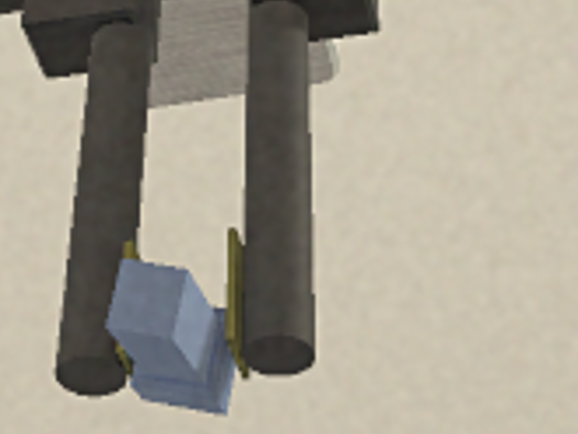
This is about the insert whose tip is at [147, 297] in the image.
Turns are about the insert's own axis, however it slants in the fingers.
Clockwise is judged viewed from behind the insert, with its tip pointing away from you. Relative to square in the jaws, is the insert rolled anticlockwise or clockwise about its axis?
Anticlockwise
